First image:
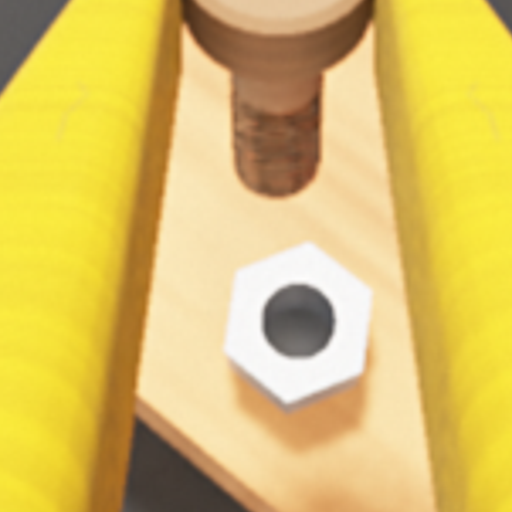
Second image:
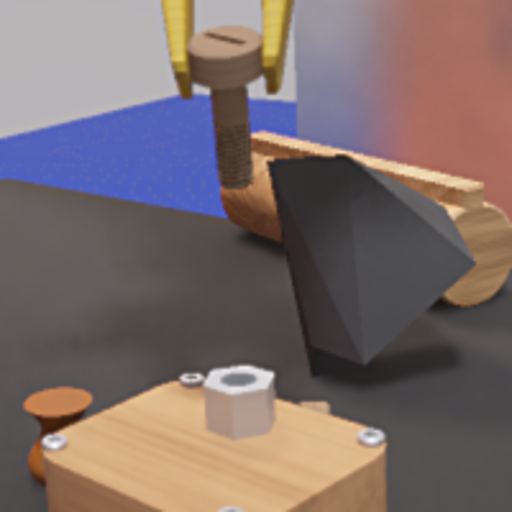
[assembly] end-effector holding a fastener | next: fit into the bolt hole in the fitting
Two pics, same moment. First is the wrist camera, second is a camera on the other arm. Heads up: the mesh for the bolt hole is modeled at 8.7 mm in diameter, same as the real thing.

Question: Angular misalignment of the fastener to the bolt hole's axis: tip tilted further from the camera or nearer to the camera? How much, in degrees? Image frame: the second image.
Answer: 16° further
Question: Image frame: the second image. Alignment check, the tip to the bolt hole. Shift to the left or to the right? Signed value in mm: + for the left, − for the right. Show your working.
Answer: Tip at (236, 181), bolt hole at (238, 379)
Gap along the axis ≈ 48.4 mm
Pushed straight in, it lands at (247, 389)
Its miss has a component of 8.5 px to the right
Scale that way ≈ 4.41 px/mm
Offset = 8.5 / 4.41 = 1.9 mm
Answer: 1.9
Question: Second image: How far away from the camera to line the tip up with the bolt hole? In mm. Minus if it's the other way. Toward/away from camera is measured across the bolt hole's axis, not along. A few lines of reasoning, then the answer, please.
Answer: Tip at (236, 181), bolt hole at (238, 379)
Gap along the axis ≈ 48.4 mm
Pushed straight in, it lands at (247, 389)
Its miss has a component of 10.1 px nearer to the camera
Scale that way ≈ 1.72 px/mm
Offset = 10.1 / 1.72 = 5.9 mm
Answer: 5.9
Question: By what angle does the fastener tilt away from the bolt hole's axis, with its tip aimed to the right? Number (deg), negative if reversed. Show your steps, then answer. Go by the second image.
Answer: Tip at (236, 181)
30 mm back along its center line: (225, 51)
If it were straight, that would be at (228, 41)
The difference has a component of 3.7 px to the left
At about 4.93 px/mm, that's 3.7 / 4.93 = 0.8 mm
Its tail end leans asin(0.8 / 30) = 2° that way, so its tip points to the right
Answer: 2
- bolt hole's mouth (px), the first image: (298, 321)
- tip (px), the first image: (276, 162)
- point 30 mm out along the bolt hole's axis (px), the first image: (301, 268)
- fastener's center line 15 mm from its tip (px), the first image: (277, 70)
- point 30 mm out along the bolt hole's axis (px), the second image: (231, 255)
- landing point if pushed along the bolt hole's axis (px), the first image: (276, 268)
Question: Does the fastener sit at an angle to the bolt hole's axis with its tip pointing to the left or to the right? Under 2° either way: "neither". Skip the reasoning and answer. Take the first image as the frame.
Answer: neither
